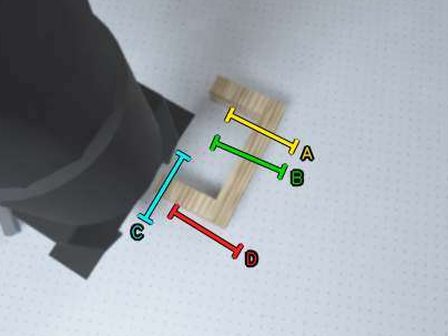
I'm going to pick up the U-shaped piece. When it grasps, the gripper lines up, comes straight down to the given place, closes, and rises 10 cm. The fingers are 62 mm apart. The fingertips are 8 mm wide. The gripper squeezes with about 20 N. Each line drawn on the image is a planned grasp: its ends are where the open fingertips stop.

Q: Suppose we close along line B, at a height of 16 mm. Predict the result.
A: It's held firmly, and lifts cleanly.
